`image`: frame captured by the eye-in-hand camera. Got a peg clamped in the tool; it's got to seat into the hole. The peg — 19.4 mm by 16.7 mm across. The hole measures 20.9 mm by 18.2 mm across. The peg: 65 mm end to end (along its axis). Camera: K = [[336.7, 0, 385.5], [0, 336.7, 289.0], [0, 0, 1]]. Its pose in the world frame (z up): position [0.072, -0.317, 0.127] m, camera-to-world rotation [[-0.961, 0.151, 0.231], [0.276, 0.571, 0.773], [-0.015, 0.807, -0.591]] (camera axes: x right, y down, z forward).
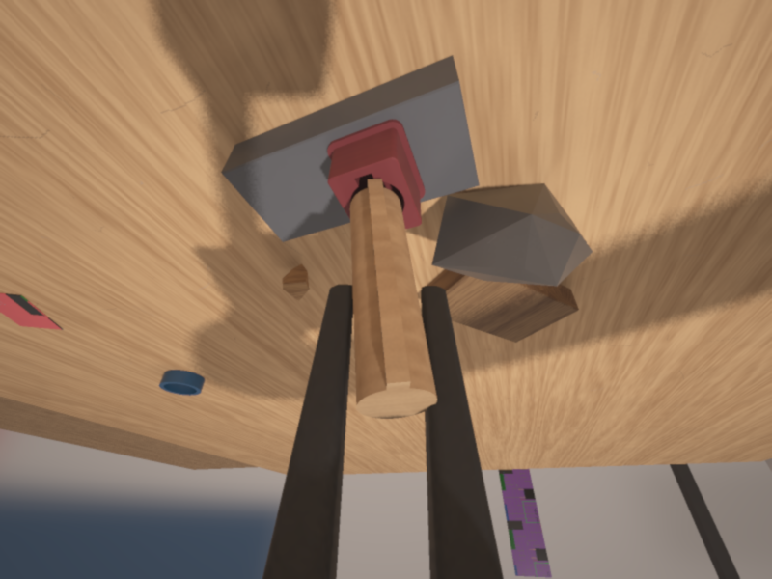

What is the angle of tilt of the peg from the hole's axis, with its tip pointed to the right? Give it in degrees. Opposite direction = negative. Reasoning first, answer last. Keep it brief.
Tip at (375, 208)
50 mm back along its center line: (389, 340)
If it were straight, that would be at (368, 346)
The difference has a component of 20.9 px to the right
At about 4.19 px/mm, that's 20.9 / 4.19 = 5.0 mm
Its rear end leans asin(5.0 / 50) = 6° that way, so its tip points to the left
Answer: -6

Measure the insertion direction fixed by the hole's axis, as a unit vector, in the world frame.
[0.00, 0.00, -1.00]

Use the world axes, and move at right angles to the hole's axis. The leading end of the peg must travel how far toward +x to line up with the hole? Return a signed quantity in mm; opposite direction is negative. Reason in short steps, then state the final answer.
Move to the right ≈ 0.6 mm, along [-0.94, 0.33, 0.00]
Move away from the viewer ≈ -0.2 mm, along [0.33, 0.94, 0.00]
x: 0.6 × -0.94 + -0.2 × 0.33 = -0.6 mm
Answer: -0.6

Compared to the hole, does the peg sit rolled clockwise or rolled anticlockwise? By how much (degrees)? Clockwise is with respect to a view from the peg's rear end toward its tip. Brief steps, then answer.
Across its tip, its midline runs from (350, 210) to (400, 207)
Matched to the hole, that would run from (352, 217) to (399, 200)
So it's rolled about 21° clockwise
Answer: 21 degrees clockwise

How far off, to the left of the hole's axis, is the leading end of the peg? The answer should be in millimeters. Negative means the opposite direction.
0.6

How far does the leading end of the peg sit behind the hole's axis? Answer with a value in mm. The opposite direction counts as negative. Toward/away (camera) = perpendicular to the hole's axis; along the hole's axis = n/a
0.2

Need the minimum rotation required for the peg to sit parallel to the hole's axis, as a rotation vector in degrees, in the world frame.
[-1, 6, 0]

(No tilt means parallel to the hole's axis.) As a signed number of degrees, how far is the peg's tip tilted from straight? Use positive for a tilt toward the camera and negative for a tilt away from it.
-3°

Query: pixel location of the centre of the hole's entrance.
(377, 204)

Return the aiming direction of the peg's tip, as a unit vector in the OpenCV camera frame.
[-0.09, -0.77, 0.63]

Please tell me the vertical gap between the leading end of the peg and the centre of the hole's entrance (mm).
2.0

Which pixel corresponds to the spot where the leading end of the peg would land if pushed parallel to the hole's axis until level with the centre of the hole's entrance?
(375, 204)
